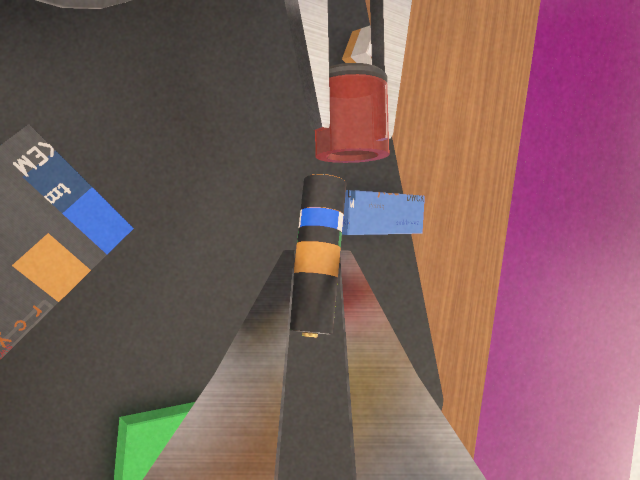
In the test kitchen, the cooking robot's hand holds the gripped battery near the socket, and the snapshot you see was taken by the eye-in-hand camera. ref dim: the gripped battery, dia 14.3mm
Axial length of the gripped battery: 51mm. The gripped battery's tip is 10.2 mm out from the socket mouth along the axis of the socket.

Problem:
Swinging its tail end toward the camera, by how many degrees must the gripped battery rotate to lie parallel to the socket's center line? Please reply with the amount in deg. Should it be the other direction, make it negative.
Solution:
-11
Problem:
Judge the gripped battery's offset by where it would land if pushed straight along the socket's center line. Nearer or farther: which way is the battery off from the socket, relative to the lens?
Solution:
Nearer
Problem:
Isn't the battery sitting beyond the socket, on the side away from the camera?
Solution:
No
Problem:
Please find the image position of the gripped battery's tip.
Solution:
(325, 180)
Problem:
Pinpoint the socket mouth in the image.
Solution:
(352, 156)
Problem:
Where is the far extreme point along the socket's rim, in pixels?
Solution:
(351, 160)
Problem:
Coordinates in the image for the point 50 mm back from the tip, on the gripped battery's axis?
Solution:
(309, 332)
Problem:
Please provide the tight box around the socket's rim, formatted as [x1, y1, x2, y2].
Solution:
[330, 151, 373, 160]
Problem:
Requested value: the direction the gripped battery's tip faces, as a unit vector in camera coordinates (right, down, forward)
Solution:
[0.10, -0.97, 0.20]
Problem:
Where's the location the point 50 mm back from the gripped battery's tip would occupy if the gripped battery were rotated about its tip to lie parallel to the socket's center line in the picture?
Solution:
(328, 330)
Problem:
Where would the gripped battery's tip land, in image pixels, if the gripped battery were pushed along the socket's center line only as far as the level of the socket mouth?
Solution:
(324, 150)
